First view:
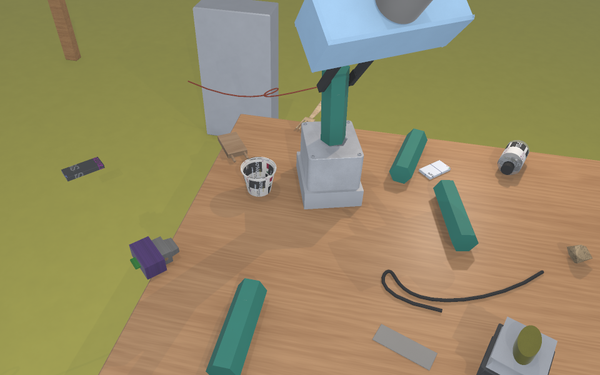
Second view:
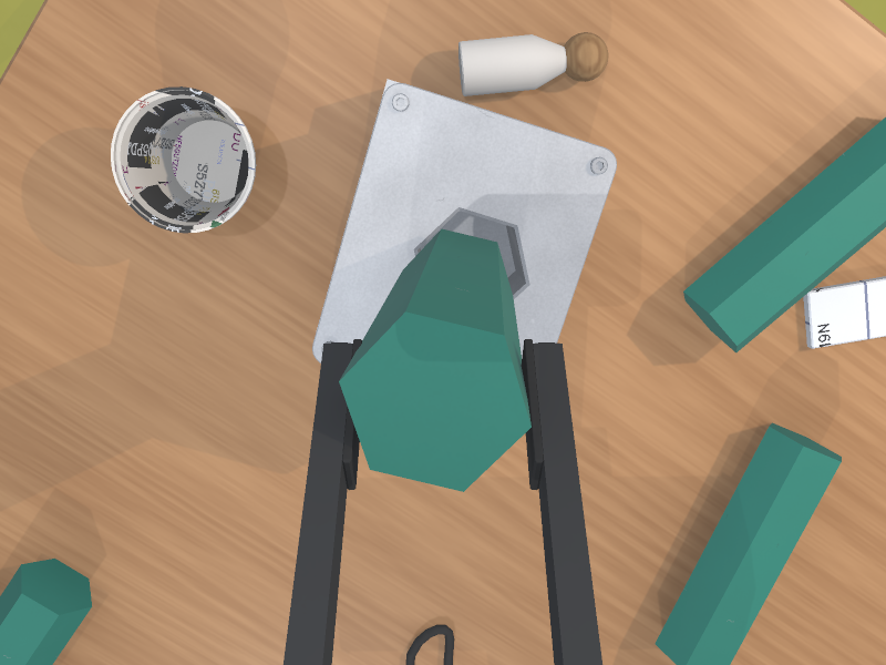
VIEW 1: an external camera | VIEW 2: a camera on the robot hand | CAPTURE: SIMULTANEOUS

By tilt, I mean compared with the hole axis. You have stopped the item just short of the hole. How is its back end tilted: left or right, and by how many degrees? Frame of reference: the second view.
Left, 4°
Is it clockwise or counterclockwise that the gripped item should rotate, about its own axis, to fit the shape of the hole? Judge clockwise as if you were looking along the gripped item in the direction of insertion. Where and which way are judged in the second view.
clockwise
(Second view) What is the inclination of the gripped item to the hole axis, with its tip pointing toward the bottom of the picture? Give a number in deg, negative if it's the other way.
-3
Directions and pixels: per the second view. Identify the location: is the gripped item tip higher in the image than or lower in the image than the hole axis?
lower
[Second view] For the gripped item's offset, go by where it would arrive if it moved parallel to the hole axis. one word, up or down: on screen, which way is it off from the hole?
down
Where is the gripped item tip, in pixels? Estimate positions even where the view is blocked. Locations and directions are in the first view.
[333, 138]
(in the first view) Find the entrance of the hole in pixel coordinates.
[334, 139]
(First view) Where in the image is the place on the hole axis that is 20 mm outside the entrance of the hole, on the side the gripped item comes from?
[335, 126]
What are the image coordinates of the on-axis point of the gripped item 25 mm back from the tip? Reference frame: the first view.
[333, 123]
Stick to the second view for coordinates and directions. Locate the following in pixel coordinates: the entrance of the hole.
[472, 267]
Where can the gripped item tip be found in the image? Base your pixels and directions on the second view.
[457, 283]
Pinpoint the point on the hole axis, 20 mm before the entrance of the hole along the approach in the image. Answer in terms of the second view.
[476, 276]
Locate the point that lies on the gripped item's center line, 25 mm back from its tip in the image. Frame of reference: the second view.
[454, 301]
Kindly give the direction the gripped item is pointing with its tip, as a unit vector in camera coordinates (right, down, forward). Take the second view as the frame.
[0.05, -0.25, 0.97]
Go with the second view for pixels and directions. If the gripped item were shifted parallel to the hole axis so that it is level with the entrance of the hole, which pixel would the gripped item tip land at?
[457, 280]
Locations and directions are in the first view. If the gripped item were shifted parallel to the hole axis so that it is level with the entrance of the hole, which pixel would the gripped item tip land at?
[332, 141]
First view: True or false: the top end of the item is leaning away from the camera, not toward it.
False
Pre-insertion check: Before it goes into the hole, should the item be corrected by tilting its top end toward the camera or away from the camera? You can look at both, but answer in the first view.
Its top end should be tilted 5° away from the camera.
